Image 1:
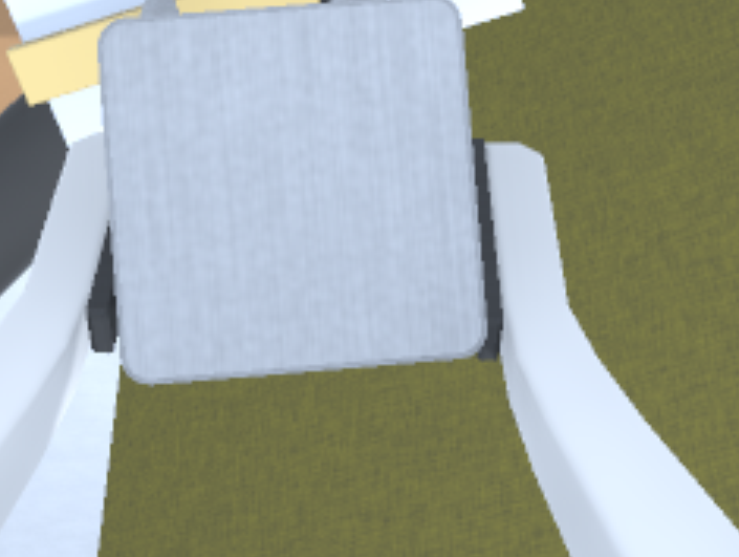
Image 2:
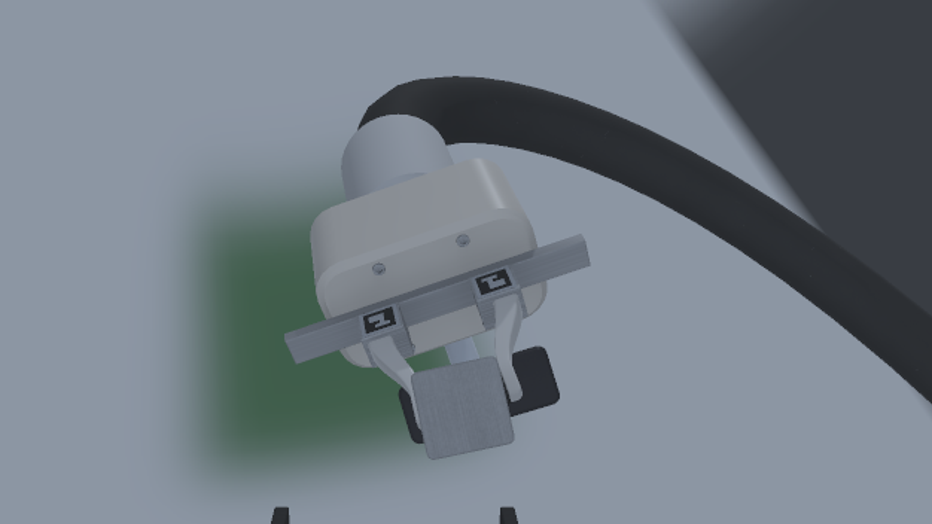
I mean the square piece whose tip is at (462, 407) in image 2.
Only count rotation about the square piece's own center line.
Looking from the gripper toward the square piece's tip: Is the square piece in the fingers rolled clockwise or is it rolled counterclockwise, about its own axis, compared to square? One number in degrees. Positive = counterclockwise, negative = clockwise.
6
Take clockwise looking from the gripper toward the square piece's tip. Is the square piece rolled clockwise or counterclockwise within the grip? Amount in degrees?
6° counterclockwise
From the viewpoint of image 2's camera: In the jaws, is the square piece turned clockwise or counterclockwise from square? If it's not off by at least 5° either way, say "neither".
Clockwise
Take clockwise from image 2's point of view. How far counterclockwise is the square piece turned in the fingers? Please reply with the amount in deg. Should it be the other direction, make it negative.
-6
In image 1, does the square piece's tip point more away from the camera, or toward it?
Away
